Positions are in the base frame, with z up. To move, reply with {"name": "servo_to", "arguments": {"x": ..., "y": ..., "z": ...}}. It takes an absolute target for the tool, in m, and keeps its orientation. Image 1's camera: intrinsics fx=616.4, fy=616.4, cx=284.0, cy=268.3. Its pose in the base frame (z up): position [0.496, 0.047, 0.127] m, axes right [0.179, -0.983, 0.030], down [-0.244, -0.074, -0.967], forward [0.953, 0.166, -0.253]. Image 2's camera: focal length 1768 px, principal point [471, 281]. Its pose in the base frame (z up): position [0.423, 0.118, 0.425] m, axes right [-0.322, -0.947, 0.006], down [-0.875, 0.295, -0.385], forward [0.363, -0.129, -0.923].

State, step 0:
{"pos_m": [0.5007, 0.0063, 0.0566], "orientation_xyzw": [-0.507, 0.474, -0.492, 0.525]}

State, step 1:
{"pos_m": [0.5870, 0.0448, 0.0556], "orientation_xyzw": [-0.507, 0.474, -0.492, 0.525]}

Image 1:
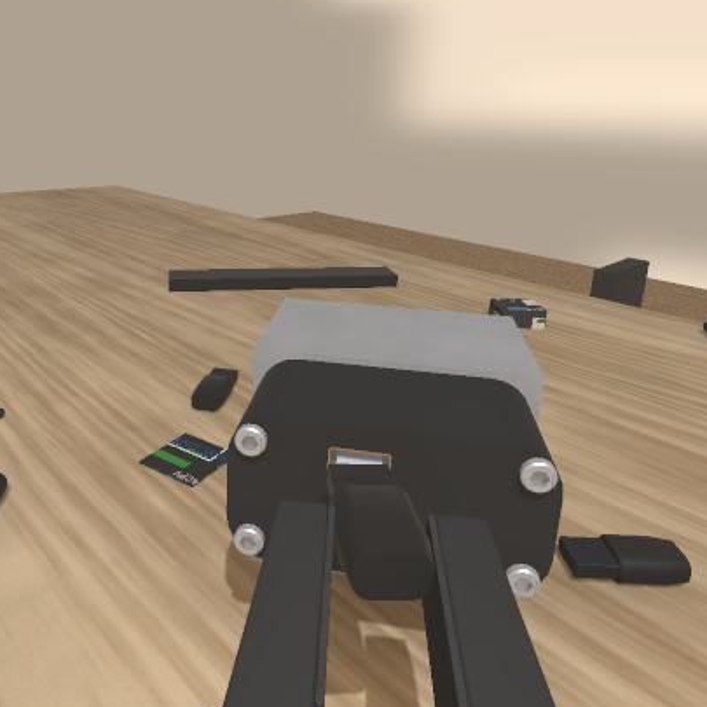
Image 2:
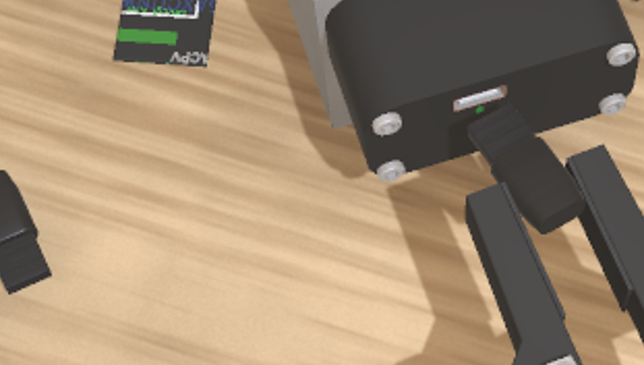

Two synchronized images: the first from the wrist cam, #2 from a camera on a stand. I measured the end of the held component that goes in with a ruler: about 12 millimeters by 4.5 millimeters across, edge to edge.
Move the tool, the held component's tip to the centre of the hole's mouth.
{"name": "servo_to", "arguments": {"x": 0.5935, "y": 0.0448, "z": 0.0542}}
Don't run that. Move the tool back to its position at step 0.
{"name": "servo_to", "arguments": {"x": 0.5007, "y": 0.0063, "z": 0.0566}}
